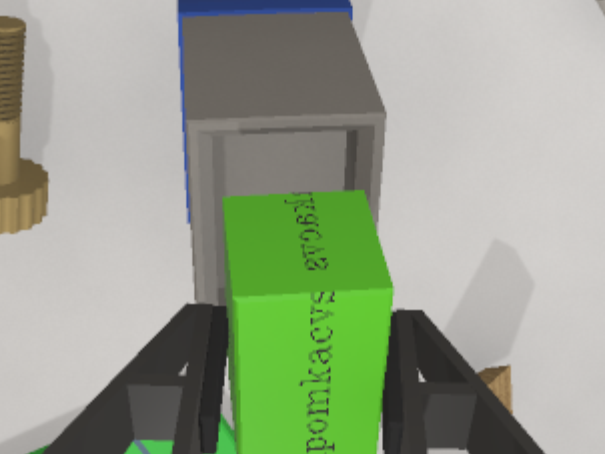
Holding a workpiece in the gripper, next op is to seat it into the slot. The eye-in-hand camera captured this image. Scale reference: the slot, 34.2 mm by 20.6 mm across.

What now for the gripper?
It's lined up and straight, so push it straight in.

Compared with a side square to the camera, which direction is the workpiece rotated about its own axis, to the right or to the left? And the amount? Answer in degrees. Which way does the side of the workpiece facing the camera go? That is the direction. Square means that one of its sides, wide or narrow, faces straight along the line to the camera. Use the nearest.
Right, 9 degrees

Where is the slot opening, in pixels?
(285, 239)

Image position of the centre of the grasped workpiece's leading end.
(291, 287)

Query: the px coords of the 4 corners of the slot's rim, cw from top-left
(212, 143), (360, 137), (348, 323), (219, 330)

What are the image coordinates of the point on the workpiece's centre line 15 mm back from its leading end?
(304, 359)

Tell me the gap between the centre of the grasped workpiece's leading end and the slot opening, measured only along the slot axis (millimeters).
11 mm

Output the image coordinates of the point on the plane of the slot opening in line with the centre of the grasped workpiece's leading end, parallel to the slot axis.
(283, 241)
